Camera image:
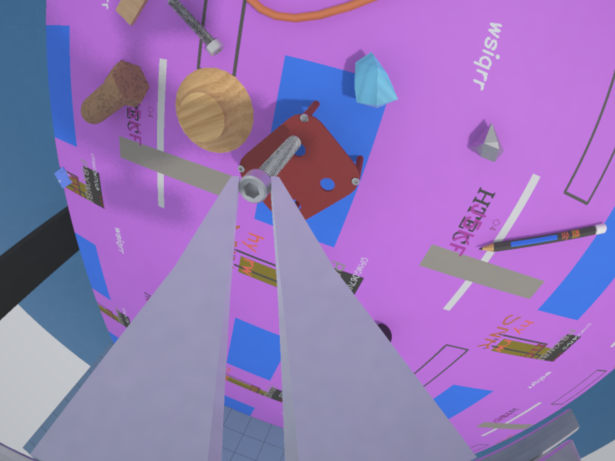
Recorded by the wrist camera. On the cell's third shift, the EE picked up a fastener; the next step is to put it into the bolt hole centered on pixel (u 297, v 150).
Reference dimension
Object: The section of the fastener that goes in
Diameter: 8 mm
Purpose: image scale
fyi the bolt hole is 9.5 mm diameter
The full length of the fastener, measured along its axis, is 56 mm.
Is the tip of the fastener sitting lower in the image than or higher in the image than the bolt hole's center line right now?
Higher
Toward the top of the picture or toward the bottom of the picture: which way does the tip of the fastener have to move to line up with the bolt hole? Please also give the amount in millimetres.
12 mm down
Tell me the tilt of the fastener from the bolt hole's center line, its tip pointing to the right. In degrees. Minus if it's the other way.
2
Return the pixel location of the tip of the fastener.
(294, 142)
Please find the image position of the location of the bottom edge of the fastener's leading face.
(293, 148)
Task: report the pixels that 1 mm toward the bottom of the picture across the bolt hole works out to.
1.5
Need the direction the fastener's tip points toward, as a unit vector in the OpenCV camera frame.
[0.39, -0.43, 0.81]
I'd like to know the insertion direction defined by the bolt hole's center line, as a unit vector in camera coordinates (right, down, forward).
[0.36, -0.44, 0.82]
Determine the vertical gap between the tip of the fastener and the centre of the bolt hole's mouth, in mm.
18
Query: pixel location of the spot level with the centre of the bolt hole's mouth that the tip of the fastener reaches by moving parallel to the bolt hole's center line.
(301, 131)
